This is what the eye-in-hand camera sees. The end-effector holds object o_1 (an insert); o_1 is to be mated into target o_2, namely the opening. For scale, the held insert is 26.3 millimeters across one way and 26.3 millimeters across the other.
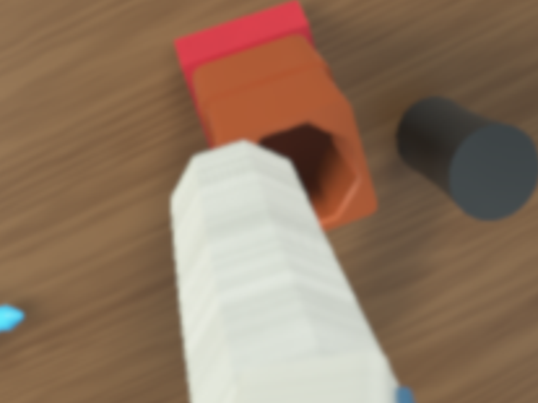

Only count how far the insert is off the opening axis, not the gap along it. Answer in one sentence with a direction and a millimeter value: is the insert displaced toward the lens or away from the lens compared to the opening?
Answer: It is displaced 15.7 mm toward the lens.

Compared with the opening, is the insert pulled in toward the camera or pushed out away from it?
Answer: Pulled in

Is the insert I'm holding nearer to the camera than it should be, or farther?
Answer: It's nearer than it should be.

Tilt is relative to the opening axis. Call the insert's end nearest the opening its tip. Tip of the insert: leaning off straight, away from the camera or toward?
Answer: Away

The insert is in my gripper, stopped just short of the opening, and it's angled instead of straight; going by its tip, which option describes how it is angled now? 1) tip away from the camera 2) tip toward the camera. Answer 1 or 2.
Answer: 1

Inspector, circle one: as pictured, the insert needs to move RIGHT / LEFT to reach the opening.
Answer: Right
